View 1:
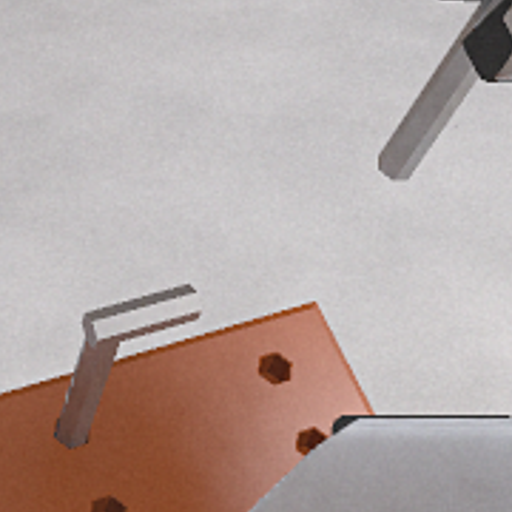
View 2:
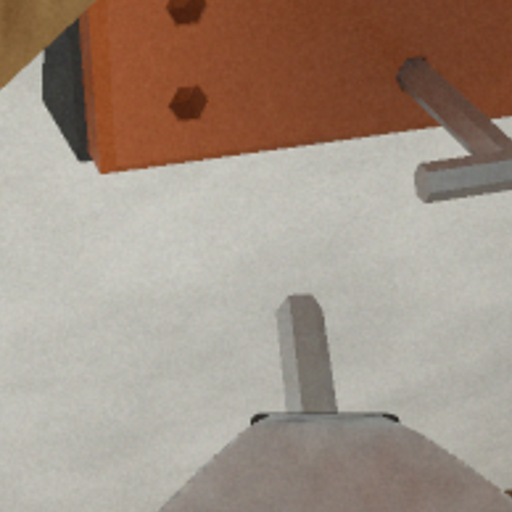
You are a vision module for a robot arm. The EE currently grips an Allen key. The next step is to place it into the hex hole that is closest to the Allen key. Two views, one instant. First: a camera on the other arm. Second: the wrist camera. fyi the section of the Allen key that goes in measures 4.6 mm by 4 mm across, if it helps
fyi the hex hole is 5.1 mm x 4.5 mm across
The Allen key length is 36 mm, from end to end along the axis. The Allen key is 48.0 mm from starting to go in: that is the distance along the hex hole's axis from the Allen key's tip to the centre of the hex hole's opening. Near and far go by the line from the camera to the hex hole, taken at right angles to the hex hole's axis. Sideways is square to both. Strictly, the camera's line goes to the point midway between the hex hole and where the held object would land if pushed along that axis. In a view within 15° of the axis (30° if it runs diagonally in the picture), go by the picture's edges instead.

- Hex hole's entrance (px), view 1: (275, 368)
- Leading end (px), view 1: (391, 169)
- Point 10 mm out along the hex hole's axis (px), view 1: (292, 333)
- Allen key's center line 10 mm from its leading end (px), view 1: (431, 111)
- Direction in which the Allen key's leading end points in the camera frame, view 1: [-0.44, 0.61, 0.67]
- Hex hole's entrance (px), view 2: (189, 104)
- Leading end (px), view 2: (299, 309)
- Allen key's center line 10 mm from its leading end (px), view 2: (307, 378)
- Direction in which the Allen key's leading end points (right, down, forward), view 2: [-0.04, -0.69, 0.72]
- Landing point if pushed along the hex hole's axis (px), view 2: (169, 107)
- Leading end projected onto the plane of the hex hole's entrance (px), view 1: (291, 362)

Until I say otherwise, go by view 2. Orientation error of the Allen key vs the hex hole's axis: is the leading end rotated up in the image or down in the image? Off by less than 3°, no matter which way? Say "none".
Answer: Up

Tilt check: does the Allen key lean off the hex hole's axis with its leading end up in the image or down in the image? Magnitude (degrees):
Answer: 6° up

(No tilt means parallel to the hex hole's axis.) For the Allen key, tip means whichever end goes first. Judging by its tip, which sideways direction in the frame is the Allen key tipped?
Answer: Right

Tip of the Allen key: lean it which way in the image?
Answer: Left

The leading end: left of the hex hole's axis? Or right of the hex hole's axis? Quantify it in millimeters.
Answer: 3 mm left

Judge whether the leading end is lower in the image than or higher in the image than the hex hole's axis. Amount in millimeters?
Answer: 0 mm

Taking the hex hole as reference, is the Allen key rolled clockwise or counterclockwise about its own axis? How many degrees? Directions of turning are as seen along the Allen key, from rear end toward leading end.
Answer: 0°
